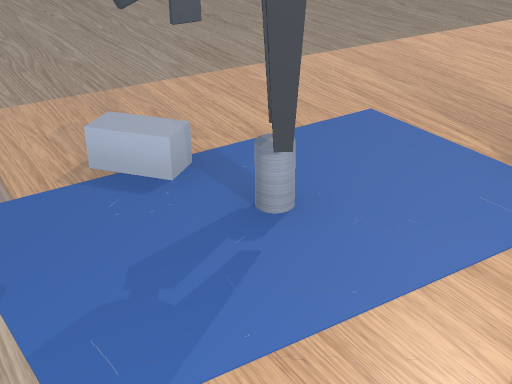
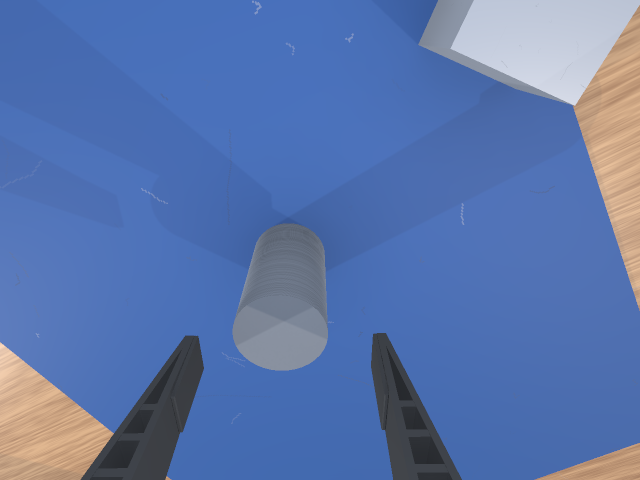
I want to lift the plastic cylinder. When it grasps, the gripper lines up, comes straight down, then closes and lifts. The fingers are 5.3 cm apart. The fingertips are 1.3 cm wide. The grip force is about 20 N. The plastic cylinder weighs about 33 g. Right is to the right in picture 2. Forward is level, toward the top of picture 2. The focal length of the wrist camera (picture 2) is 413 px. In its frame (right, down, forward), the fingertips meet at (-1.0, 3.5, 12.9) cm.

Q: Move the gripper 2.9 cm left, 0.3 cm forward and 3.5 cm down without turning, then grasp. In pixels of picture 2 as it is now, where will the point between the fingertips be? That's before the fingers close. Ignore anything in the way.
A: (215, 283)

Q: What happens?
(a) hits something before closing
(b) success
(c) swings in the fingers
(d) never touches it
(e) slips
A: a

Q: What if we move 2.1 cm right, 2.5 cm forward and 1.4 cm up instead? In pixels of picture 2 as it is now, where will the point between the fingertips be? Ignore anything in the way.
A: (361, 312)

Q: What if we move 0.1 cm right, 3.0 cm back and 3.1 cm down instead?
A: (295, 355)
